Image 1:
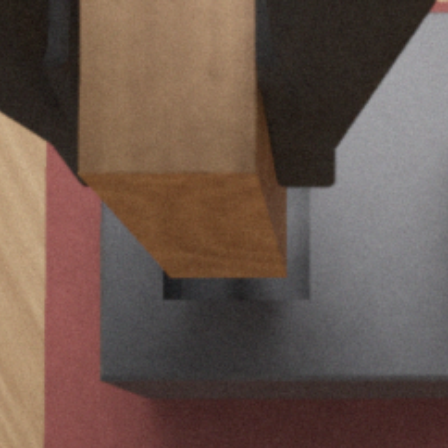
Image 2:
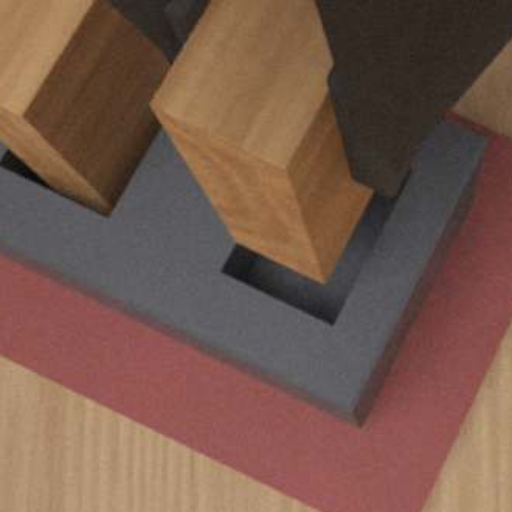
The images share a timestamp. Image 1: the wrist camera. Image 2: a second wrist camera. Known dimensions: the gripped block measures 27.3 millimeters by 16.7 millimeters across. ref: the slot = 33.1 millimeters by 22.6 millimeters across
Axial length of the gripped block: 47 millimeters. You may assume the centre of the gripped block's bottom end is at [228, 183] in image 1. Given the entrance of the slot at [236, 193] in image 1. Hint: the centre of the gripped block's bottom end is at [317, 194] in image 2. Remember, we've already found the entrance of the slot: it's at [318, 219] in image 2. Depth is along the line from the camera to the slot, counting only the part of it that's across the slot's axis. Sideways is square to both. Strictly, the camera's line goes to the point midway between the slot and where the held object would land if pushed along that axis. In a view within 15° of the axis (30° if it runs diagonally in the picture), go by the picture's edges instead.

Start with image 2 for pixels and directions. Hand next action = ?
It's lined up and straight, so slide it straight in.
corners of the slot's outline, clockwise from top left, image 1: [163, 86], [309, 87], [310, 300], [162, 300]
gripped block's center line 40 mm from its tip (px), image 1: [180, 61]
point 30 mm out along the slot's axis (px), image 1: [208, 119]
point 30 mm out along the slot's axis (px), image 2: [297, 146]
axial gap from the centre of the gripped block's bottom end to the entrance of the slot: 9.0 mm
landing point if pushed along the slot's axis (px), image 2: [322, 213]
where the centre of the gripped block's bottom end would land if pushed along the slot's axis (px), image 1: [236, 201]
